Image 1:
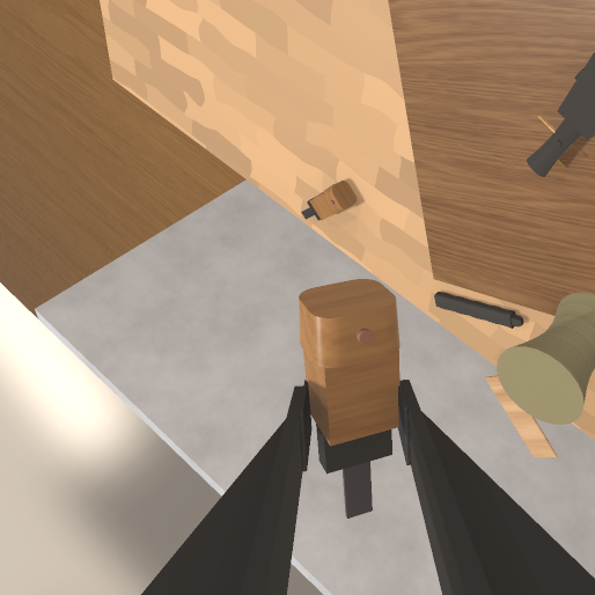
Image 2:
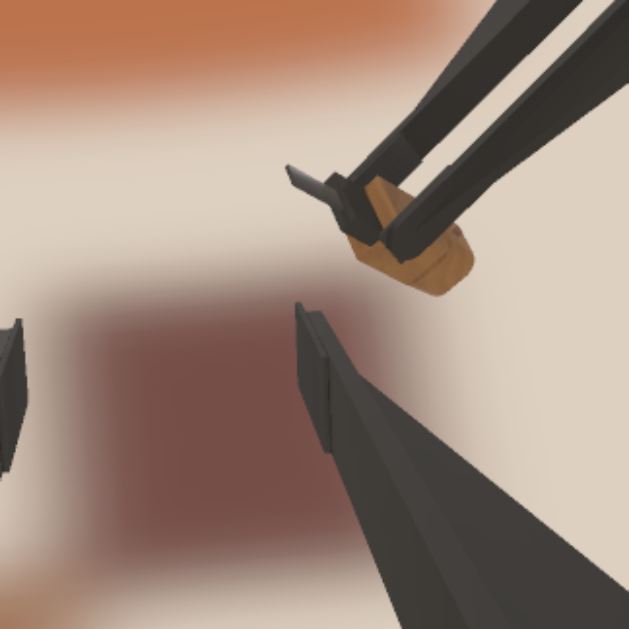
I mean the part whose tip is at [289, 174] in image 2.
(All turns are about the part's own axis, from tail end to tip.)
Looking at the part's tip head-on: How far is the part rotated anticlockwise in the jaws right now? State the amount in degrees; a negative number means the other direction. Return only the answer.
-20
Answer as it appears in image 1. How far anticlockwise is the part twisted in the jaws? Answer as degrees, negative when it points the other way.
20
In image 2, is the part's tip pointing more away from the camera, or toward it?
Toward
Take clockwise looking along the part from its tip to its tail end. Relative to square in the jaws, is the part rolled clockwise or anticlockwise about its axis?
Clockwise
